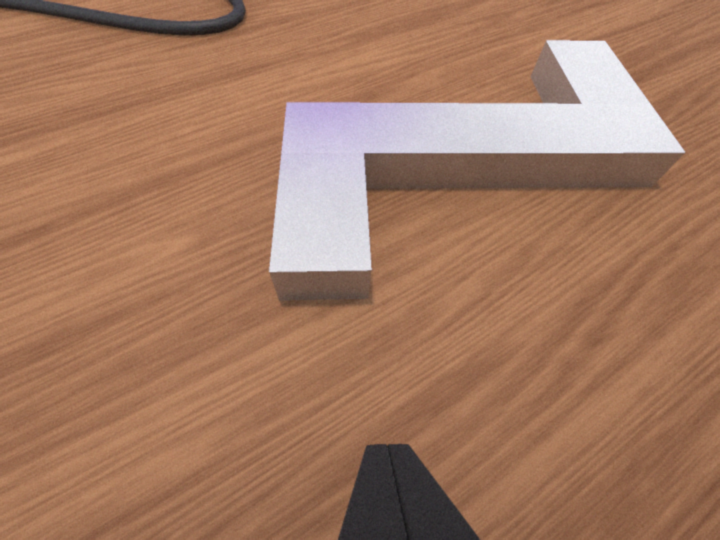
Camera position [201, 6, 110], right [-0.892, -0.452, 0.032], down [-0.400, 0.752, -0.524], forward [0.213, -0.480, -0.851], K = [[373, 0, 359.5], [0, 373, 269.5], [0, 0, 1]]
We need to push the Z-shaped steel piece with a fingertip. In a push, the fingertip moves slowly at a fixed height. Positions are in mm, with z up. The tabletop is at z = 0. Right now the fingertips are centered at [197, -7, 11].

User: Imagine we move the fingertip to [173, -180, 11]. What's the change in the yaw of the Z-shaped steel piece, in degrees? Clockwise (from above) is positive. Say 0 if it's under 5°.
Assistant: -21
